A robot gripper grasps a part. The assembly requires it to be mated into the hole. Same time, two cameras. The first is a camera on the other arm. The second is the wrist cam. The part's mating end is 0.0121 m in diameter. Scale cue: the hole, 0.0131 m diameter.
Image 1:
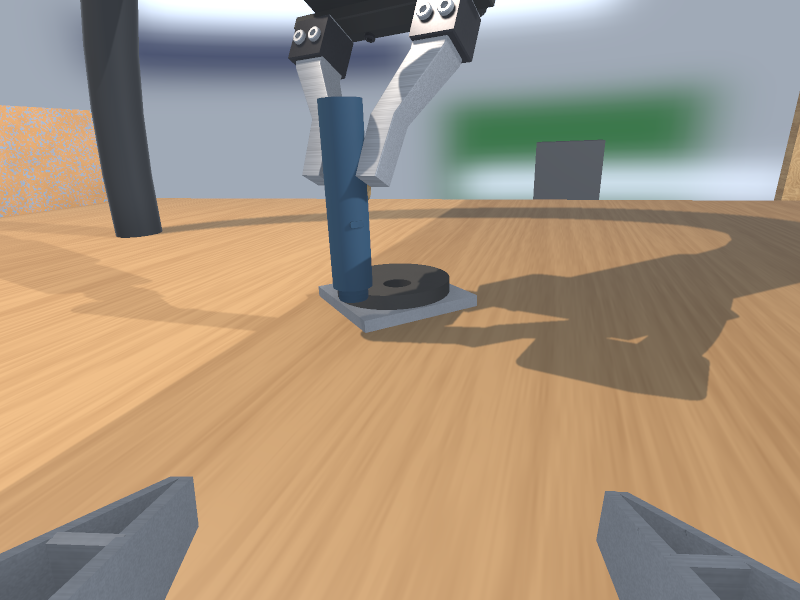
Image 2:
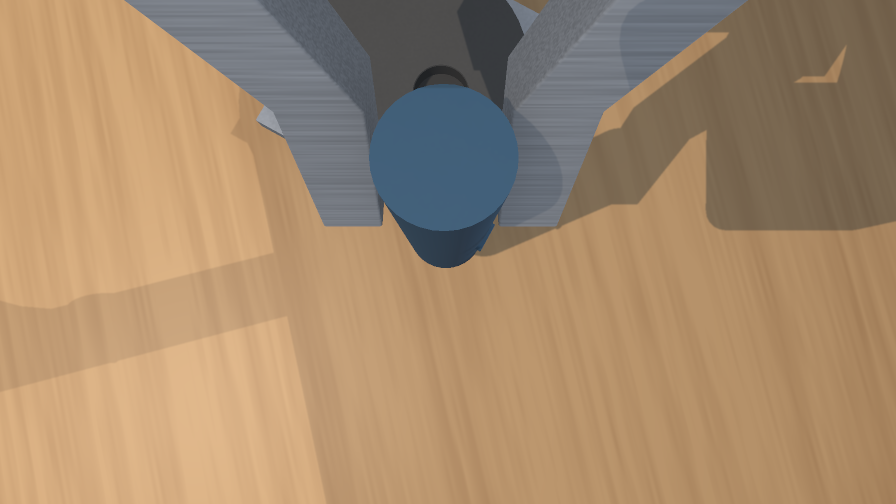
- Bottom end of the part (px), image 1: (353, 298)
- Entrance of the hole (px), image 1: (397, 282)
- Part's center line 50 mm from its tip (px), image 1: (344, 170)
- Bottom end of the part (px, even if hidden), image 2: (446, 234)
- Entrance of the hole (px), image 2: (441, 92)
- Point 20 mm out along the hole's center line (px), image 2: (439, 58)
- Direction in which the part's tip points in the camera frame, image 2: [0.00, 0.08, 1.00]
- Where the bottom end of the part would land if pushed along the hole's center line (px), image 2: (446, 236)
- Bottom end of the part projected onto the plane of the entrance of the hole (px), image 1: (354, 305)

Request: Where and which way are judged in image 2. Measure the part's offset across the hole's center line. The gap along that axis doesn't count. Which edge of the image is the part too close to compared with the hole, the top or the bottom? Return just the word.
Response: bottom

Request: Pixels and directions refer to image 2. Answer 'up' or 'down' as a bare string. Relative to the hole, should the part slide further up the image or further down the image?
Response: up

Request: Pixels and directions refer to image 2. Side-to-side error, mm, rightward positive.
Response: 1.2 mm

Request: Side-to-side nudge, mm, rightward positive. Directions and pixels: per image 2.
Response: -1.2 mm

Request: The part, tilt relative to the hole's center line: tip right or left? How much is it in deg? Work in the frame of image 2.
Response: 0°
